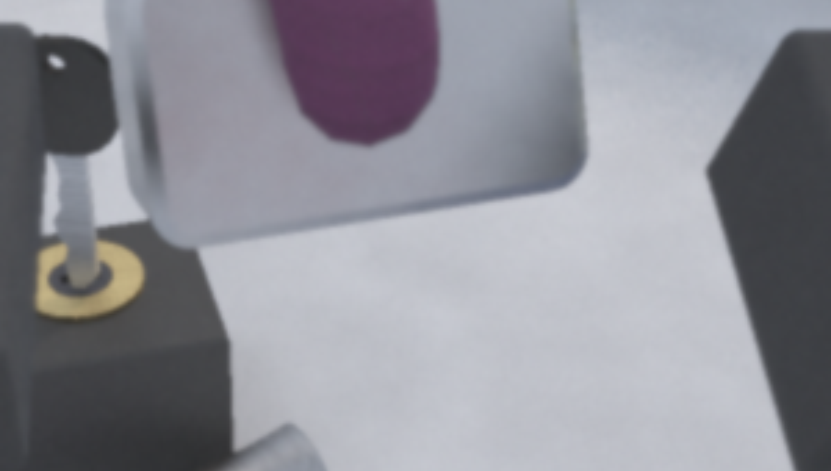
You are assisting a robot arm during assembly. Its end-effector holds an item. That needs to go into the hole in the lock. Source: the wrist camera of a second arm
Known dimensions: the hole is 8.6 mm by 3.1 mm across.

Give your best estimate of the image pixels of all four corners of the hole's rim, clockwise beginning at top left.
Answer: [59, 276], [99, 269], [101, 278], [61, 284]
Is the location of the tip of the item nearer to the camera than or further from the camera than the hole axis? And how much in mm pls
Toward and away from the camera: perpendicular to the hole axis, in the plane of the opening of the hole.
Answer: nearer, 3.9 mm
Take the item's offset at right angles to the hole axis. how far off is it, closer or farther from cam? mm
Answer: closer, 3.9 mm
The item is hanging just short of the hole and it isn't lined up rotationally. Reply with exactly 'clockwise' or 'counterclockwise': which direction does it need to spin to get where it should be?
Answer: counterclockwise
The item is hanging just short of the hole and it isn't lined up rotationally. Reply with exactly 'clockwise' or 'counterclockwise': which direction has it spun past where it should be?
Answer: clockwise
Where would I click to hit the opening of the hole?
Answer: [80, 277]
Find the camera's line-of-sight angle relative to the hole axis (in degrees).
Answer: 54°
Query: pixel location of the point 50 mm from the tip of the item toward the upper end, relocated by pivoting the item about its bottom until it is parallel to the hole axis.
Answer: [57, 71]
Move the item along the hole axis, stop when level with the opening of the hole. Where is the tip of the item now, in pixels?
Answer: [81, 288]
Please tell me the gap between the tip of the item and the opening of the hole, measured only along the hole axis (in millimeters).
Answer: 1.3 mm
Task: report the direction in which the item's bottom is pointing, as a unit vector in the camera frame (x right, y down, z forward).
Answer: [0.06, 0.84, 0.53]
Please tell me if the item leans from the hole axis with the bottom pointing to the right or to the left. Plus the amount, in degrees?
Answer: 0°
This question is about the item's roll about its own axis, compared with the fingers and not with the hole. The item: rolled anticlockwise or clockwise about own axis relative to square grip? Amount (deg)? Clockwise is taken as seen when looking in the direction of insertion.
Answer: Hard to tell from this view: probably between 40° clockwise and 11° clockwise. I'd look again from closer, or from another side.
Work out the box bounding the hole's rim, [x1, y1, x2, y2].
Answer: [59, 269, 101, 284]
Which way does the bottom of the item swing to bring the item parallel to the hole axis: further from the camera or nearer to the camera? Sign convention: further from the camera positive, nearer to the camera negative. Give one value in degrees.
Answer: 0
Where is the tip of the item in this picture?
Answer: [80, 283]
